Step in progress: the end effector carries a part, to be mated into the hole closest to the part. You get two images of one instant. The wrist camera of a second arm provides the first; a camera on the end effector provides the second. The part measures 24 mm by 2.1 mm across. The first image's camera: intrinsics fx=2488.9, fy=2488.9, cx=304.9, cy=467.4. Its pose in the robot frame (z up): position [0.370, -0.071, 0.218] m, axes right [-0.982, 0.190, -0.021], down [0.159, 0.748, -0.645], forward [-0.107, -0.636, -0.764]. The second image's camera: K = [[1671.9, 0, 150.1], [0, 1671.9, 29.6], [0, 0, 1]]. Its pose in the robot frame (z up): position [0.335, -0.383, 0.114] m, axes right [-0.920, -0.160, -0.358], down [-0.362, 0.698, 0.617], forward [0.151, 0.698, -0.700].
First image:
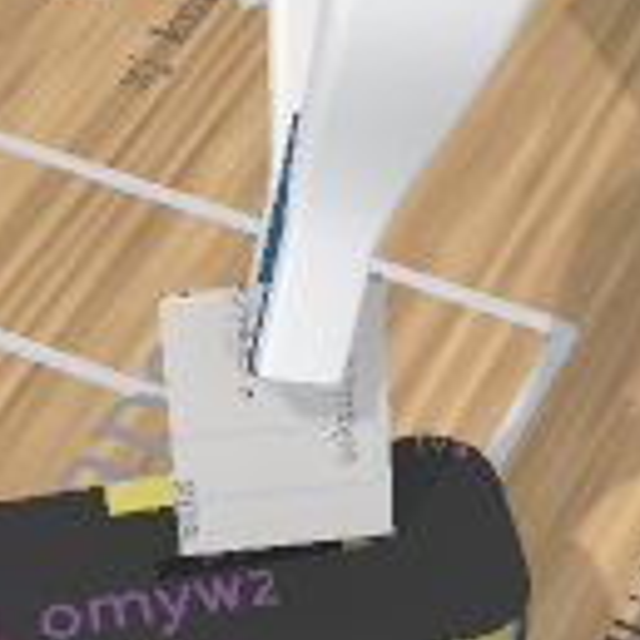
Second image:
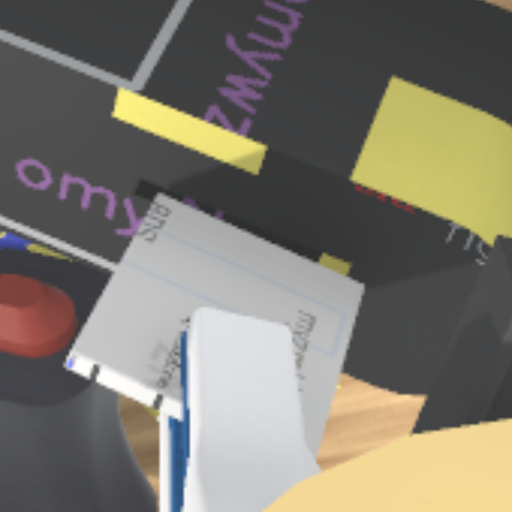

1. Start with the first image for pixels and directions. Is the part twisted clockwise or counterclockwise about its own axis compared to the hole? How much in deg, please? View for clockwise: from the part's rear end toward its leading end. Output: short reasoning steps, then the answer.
Across its leading end, its midline runs from (180, 552) to (392, 529)
Matched to the hole, that would run from (181, 555) to (390, 526)
So it's rolled about 4° clockwise
So: Clockwise, 4 degrees
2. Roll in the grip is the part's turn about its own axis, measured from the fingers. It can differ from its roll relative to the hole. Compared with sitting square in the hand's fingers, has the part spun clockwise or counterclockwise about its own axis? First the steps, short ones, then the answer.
Across its leading end, its midline runs from (180, 552) to (392, 529)
Square in the fingers, that would run from (181, 555) to (390, 526)
So it's rolled about 4° clockwise
So: Clockwise
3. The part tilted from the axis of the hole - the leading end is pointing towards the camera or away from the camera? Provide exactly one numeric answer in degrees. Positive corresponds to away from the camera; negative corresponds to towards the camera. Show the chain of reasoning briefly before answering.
Leading end at (286, 541)
10 mm back along its center line: (281, 464)
If it were straight, that would be at (284, 484)
The difference has a component of 23.1 px away from the camera
At about 6.94 px/mm, that's 23.1 / 6.94 = 3.3 mm
Its rear end leans asin(3.3 / 10) = 19° that way, so its leading end points towards the camera
So: -19
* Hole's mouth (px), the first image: (265, 552)
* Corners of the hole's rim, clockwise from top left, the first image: (155, 560), (370, 525), (375, 544), (159, 580)
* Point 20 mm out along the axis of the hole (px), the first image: (259, 436)
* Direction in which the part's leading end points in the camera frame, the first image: [0.05, 0.86, 0.51]
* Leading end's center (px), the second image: (258, 245)
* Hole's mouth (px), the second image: (240, 228)
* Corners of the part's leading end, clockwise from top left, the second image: (159, 191), (365, 284), (357, 299), (152, 207)
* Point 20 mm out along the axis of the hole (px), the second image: (176, 369)
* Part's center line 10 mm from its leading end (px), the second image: (238, 292)
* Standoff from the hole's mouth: 1.3 mm
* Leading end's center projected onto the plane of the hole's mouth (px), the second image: (261, 236)
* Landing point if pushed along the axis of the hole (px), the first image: (287, 548)
